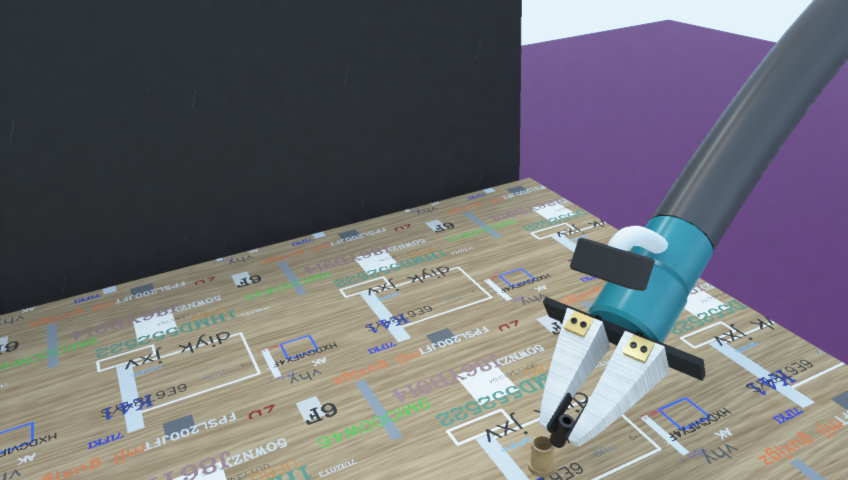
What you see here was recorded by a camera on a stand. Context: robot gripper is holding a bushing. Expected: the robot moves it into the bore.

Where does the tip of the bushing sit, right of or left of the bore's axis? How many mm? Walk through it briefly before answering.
Lower end at [557, 441], bore at [542, 443]
Gap along the axis ≈ 11.0 mm
Pushed straight in, it lands at [556, 452]
Its miss has a component of 14.2 px right
Scale that way ≈ 1.37 px/mm
Offset = 14.2 / 1.37 = 10.4 mm
So: 10.4 mm right
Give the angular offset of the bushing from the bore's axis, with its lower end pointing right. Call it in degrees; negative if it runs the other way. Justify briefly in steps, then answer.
Lower end at [557, 441]
20 mm back along its center line: [565, 424]
If it were straight, that would be at [558, 420]
The difference has a component of 6.8 px right
At about 1.43 px/mm, that's 6.8 / 1.43 = 4.8 mm
Its top leans asin(4.8 / 20) = 14° that way, so its lower end points left
So: -14
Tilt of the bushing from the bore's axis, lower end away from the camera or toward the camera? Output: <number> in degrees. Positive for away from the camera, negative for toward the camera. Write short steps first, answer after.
Lower end at [557, 441]
20 mm back along its center line: [565, 424]
If it were straight, that would be at [558, 420]
The difference has a component of 2.9 px toward the camera
At about 0.98 px/mm, that's 2.9 / 0.98 = 3.0 mm
Its top leans asin(3.0 / 20) = 9° that way, so its lower end points away from the camera
So: 9
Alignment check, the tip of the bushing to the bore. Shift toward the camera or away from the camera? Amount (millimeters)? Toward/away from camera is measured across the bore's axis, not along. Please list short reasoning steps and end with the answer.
Lower end at [557, 441], bore at [542, 443]
Gap along the axis ≈ 11.0 mm
Pushed straight in, it lands at [556, 452]
Its miss has a component of 7.8 px toward the camera
Scale that way ≈ 0.98 px/mm
Offset = 7.8 / 0.98 = 8.0 mm
So: 8.0 mm away
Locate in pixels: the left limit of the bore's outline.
[533, 442]
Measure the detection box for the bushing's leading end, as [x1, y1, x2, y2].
[549, 434, 565, 447]
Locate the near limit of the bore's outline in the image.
[542, 449]
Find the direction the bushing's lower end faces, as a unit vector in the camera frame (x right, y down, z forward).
[-0.16, 0.76, 0.63]
